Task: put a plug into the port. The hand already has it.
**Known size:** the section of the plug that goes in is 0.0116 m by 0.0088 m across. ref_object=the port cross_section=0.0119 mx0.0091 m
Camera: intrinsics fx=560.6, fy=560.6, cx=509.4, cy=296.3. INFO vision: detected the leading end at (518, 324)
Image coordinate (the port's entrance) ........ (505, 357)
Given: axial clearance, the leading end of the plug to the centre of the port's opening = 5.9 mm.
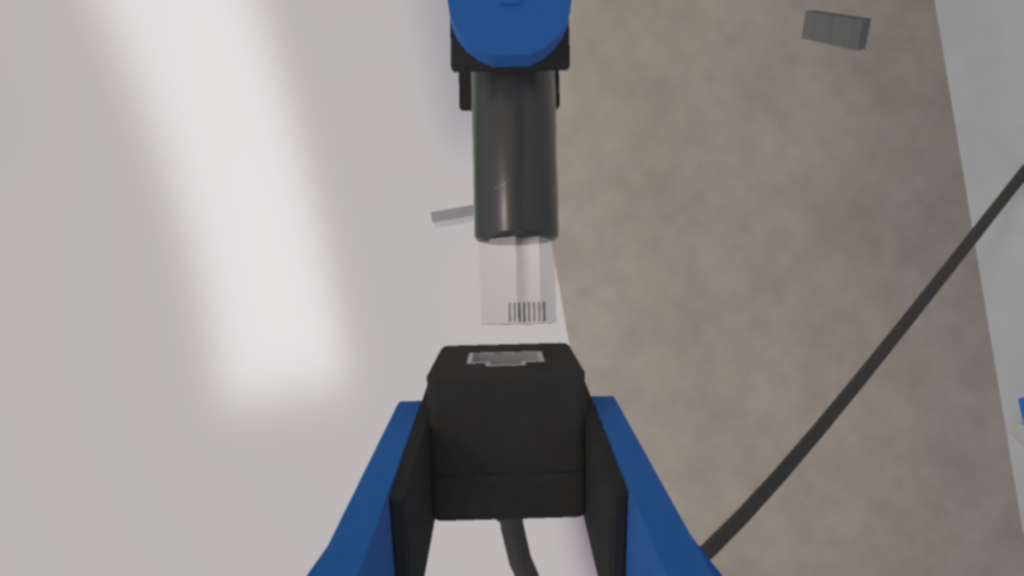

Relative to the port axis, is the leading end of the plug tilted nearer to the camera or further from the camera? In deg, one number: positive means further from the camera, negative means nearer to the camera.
-9

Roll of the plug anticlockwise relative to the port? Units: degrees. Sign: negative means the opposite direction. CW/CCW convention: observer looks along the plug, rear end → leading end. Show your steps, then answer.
Across its leading end, its midline runs from (490, 325) to (548, 323)
Matched to the port, that would run from (486, 325) to (551, 323)
So it's rolled about 28° clockwise
So: -28

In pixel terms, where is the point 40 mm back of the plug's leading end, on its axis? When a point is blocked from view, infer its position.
(513, 102)

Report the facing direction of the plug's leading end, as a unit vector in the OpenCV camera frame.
[0.02, 1.00, -0.05]

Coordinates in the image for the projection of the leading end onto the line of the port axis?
(504, 324)

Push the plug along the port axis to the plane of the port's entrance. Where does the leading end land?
(519, 357)

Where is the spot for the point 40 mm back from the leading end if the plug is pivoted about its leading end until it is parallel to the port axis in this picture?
(513, 90)
